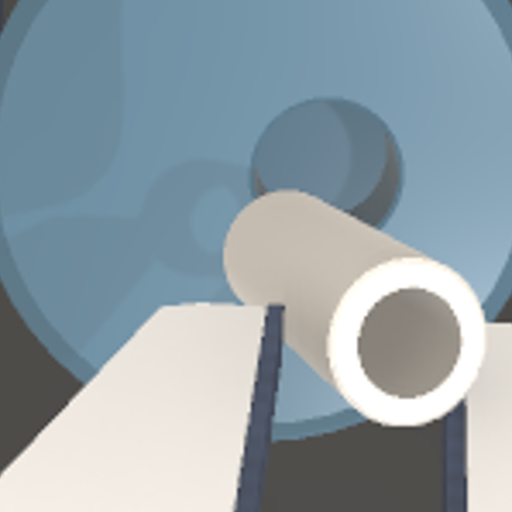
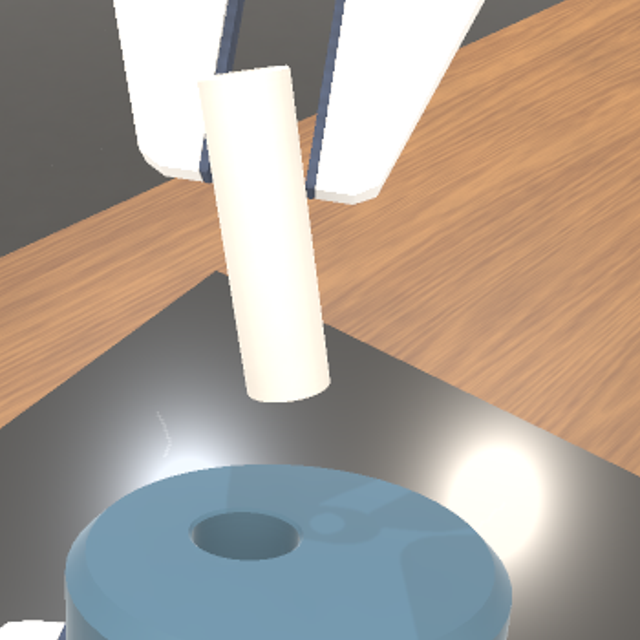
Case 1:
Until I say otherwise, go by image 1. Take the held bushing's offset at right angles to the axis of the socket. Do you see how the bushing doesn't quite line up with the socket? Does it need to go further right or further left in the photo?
It needs to go further right.
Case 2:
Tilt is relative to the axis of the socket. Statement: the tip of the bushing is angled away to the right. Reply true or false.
false
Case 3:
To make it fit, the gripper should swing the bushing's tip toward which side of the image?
Right
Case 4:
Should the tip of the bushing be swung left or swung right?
It should be swung right.
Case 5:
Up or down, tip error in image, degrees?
Down 3°
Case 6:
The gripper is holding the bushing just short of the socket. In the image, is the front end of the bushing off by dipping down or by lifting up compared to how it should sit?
down
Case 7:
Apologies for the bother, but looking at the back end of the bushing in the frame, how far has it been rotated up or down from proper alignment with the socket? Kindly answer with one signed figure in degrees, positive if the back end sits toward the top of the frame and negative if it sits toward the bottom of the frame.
+3°
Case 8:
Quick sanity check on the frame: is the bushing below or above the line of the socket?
Below
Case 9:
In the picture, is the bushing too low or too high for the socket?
It's too low in the picture.
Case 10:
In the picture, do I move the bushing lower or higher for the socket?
Move it higher in the picture.
